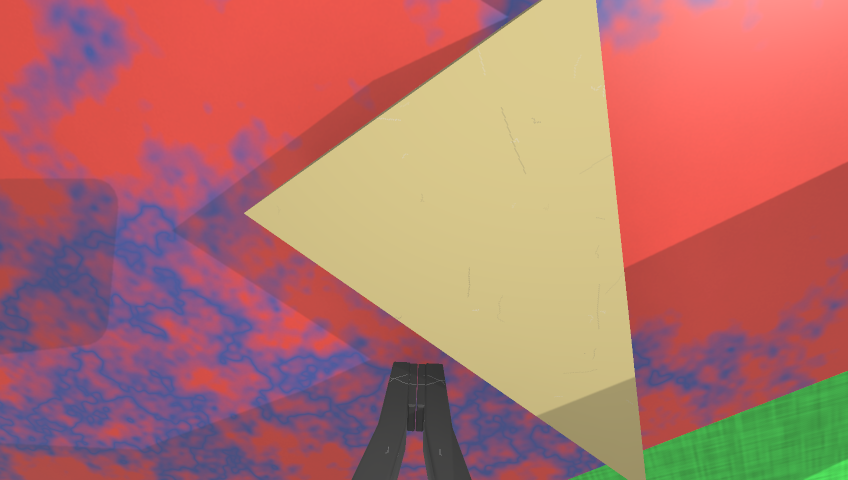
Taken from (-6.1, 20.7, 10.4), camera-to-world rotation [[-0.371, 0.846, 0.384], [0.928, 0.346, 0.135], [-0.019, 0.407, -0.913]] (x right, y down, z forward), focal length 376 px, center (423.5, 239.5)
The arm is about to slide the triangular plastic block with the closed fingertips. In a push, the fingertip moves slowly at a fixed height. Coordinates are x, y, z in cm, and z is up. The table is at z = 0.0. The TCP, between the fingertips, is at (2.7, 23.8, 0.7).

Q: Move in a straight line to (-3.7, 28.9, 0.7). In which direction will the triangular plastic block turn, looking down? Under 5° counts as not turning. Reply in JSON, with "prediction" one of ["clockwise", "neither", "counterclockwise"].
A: {"prediction": "counterclockwise"}

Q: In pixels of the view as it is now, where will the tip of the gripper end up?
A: (662, 271)

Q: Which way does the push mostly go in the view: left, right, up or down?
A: right

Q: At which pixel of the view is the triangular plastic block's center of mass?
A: (493, 240)

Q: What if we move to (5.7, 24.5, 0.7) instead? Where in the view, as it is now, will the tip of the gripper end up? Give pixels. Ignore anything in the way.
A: (406, 440)

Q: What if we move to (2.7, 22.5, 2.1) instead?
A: (375, 395)

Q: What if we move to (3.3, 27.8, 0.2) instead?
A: (514, 410)
